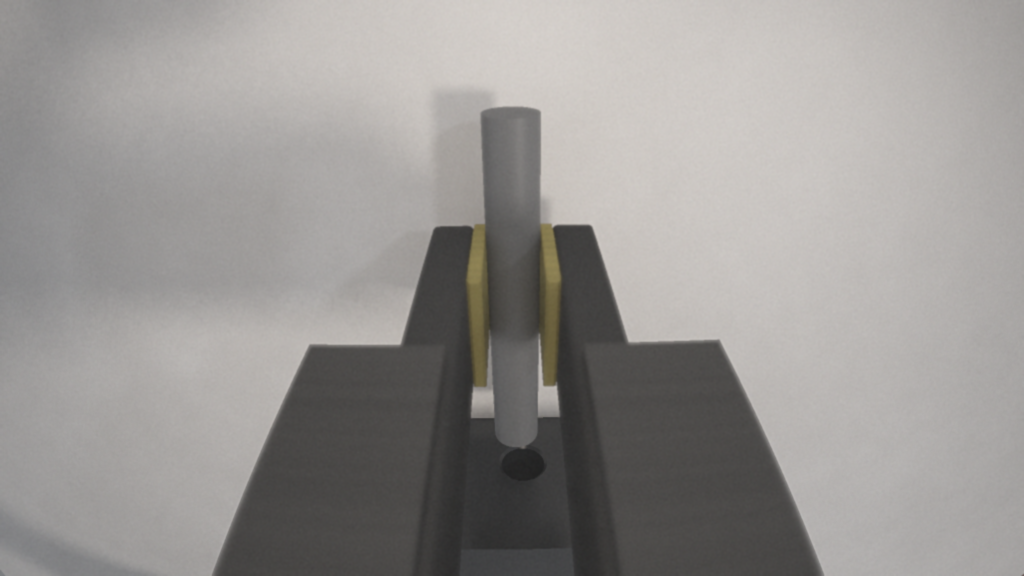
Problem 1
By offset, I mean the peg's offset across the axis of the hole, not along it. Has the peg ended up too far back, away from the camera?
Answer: Yes
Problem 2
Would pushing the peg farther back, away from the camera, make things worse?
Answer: Yes
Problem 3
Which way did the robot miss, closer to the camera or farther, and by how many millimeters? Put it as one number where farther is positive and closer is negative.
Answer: +3.1 mm
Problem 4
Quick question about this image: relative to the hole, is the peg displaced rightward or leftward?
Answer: It's displaced leftward.
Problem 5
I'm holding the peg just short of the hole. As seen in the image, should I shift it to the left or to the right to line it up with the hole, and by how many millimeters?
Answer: To the right, 1.6 mm
